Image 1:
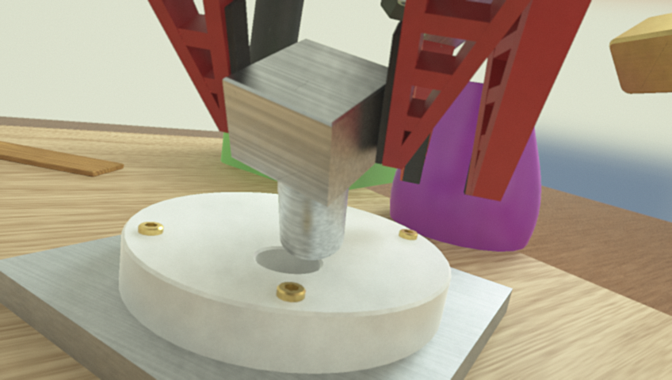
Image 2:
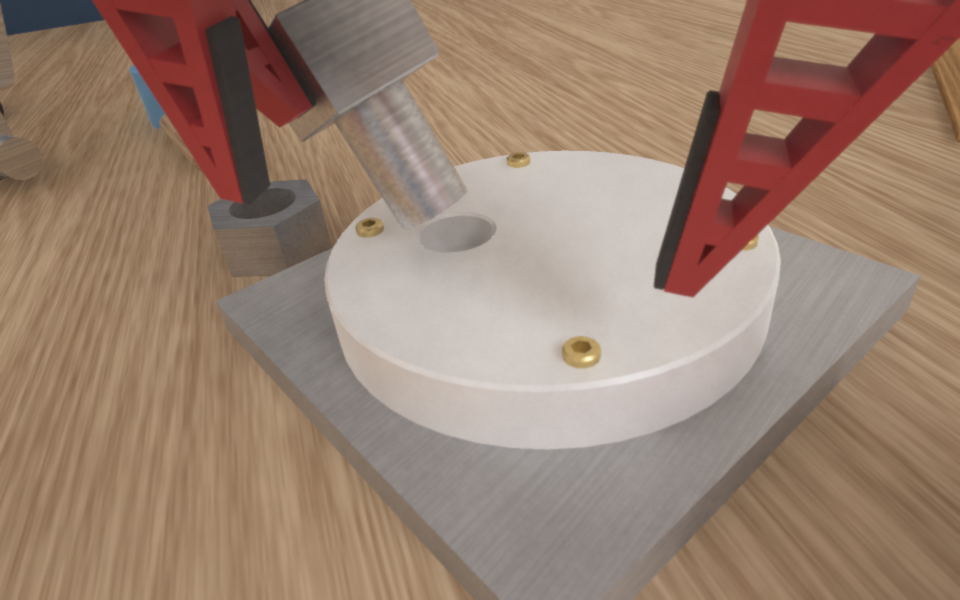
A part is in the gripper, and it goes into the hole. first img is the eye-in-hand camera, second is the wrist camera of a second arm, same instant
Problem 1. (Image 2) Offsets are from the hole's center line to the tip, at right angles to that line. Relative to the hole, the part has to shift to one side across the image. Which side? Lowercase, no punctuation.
right
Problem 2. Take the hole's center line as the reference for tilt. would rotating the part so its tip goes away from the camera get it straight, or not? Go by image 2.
yes
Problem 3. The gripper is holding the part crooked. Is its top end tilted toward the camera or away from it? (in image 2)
away
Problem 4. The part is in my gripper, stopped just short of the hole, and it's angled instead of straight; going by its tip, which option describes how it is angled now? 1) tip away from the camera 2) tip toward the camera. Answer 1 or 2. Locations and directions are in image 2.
2
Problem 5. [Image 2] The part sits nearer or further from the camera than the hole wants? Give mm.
Nearer, 4.2 mm.
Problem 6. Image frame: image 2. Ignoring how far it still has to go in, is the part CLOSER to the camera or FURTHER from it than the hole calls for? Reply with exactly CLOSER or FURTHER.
CLOSER
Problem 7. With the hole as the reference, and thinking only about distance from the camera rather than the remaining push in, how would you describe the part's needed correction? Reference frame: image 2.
Further from the camera
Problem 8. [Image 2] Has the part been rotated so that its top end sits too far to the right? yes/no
no
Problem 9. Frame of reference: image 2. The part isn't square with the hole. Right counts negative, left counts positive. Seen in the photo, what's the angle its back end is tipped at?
23°
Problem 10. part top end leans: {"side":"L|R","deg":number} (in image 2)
{"side":"L","deg":23}
